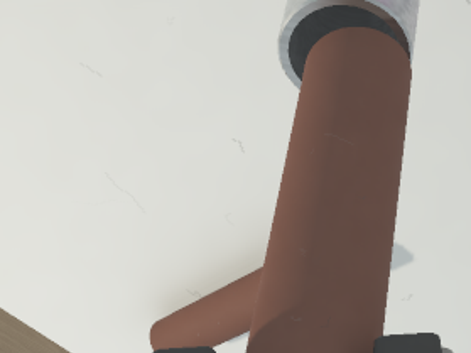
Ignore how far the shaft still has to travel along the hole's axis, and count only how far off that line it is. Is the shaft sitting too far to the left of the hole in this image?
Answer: No
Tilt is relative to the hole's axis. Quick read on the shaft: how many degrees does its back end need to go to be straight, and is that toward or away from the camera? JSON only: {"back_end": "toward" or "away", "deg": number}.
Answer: {"back_end": "away", "deg": 2}
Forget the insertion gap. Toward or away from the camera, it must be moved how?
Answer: Toward the camera
